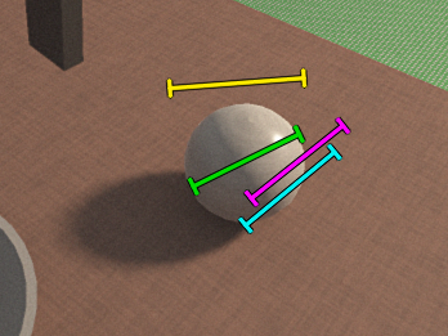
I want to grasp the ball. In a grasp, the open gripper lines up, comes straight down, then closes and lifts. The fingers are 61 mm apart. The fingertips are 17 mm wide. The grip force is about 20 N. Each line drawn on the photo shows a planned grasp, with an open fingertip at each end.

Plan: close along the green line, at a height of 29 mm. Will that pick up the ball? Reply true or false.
true
